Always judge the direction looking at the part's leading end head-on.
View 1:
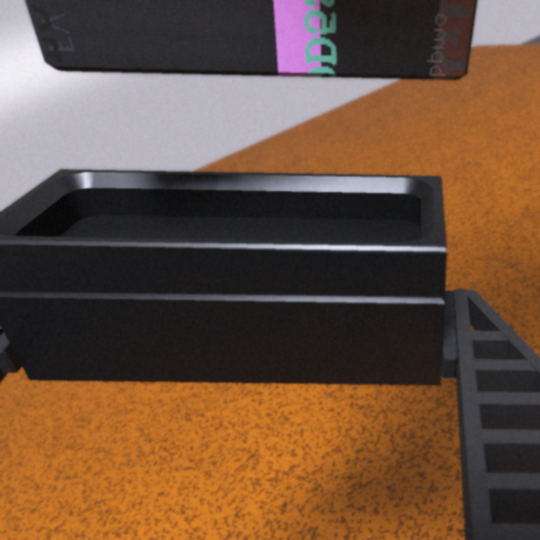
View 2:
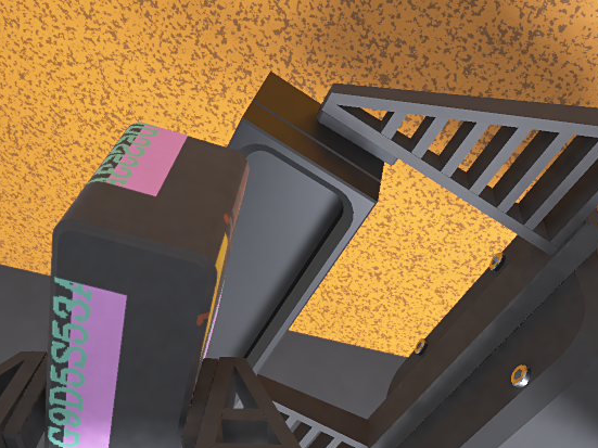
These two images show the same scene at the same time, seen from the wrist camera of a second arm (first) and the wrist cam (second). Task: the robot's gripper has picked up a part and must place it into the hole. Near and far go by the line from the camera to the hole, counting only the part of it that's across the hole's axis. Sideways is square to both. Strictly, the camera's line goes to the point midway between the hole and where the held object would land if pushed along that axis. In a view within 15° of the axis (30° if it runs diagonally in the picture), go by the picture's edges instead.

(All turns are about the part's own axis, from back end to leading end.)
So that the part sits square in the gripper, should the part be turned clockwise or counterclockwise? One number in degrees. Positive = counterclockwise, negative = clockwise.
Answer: -15
